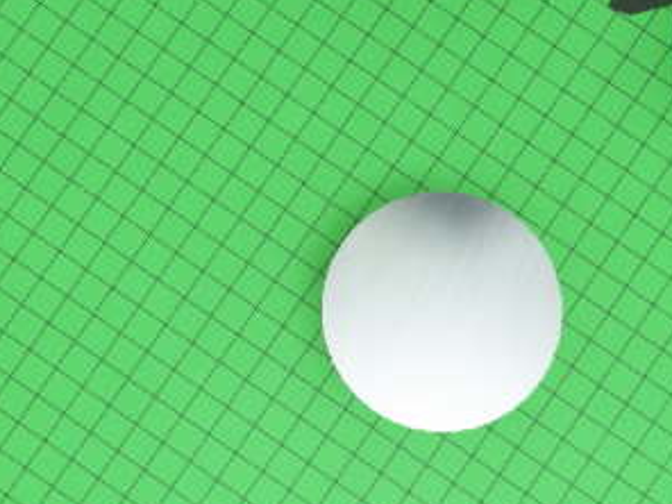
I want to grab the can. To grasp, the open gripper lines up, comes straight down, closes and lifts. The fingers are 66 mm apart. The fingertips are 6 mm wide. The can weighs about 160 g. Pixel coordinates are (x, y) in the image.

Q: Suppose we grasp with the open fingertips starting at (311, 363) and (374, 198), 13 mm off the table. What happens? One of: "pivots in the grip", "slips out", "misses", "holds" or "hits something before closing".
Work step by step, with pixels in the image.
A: Way in: clear.
The fingers overlap it by 22 mm from their tips.
They meet a corner or a slope.
That's too steep for friction to hold.
Answer: slips out
